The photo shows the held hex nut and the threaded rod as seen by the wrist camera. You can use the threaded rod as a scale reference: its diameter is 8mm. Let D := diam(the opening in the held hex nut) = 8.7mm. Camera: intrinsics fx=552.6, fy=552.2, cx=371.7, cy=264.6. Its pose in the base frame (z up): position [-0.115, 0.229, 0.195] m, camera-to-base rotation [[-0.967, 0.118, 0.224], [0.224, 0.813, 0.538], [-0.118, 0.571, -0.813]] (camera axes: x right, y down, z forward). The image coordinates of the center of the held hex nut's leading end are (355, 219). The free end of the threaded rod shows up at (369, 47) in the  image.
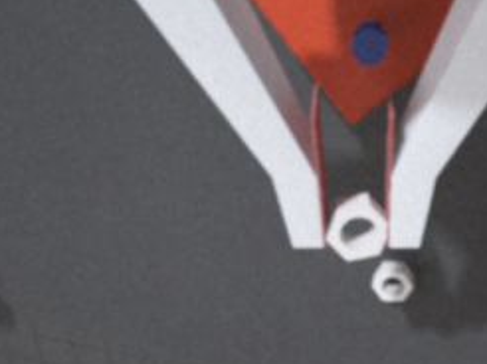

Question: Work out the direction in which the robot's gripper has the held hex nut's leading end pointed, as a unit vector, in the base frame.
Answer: [0.24, -0.01, -0.97]

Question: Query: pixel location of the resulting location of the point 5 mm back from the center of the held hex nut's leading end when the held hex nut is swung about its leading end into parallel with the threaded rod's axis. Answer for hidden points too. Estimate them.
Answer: (355, 229)

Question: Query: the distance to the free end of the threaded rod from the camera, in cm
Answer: 12.8 cm

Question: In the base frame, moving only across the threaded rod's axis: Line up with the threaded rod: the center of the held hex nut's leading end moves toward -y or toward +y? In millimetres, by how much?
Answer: -y, 35.4 mm

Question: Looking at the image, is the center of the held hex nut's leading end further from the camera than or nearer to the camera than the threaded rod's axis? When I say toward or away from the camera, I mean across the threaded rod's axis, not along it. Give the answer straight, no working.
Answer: Further

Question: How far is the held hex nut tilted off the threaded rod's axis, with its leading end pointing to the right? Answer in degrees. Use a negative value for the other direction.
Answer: -7

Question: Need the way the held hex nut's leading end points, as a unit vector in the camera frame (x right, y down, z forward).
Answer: [-0.12, -0.53, 0.84]

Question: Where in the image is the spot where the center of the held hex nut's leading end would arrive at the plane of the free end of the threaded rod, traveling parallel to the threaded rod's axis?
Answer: (356, 206)

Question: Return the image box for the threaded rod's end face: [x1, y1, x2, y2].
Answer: [351, 28, 387, 66]

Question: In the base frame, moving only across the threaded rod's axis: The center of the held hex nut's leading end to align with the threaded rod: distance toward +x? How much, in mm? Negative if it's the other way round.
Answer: -11.1

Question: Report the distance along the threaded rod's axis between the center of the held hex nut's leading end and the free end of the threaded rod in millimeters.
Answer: Can't tell exactly when looking along the axis: about 0 to 12 mm. A look from the side would settle it.

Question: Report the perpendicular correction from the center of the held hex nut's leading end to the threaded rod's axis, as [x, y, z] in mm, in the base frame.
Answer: [-11.1, -35.4, -3.7]

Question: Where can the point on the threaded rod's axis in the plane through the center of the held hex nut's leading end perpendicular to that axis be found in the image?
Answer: (369, 54)

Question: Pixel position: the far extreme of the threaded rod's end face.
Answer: (368, 66)

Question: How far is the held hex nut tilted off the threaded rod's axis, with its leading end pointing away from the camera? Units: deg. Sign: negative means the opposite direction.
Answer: -2
